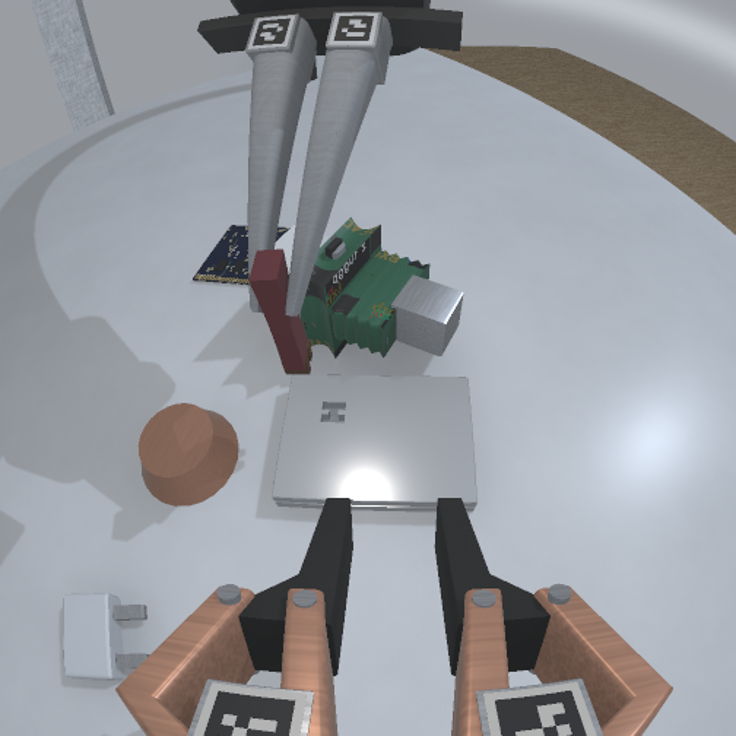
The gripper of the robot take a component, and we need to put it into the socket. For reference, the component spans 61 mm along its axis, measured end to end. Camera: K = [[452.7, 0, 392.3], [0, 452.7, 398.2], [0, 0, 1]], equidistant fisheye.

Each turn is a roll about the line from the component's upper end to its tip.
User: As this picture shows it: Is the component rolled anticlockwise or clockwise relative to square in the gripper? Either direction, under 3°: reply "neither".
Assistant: anticlockwise

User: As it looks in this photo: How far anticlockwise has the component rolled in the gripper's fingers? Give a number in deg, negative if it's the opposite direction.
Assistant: 9
